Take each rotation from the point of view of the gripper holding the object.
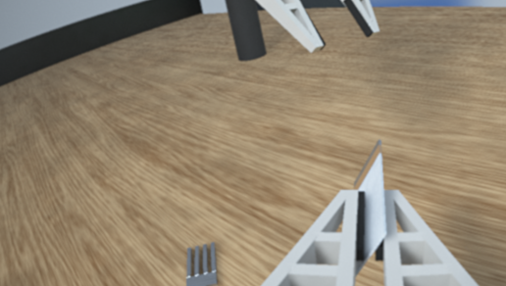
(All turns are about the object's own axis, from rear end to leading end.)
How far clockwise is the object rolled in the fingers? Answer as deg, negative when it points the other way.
26
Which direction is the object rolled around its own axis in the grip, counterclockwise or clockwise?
clockwise
